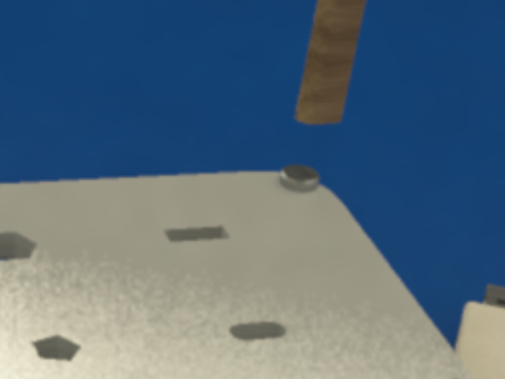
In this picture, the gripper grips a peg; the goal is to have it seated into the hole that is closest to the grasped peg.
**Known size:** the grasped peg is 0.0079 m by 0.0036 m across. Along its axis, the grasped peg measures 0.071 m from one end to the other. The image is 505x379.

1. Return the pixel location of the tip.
(318, 119)

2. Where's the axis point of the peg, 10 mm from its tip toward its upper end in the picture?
(331, 50)

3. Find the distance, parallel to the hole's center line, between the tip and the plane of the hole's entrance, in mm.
36.5 mm

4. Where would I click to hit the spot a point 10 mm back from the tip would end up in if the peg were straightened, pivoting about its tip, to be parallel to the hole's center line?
(327, 53)

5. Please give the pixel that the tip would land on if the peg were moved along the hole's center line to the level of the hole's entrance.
(286, 337)

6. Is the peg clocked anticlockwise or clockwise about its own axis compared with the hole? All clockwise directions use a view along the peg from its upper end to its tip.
anticlockwise

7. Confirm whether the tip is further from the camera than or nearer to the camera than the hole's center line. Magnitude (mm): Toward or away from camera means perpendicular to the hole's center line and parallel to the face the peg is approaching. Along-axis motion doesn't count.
0.6 mm nearer

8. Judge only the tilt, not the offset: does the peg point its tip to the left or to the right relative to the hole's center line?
left

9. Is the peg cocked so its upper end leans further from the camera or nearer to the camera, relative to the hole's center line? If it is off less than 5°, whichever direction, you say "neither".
further

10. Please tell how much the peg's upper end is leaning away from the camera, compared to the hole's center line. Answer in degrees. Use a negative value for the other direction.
+9
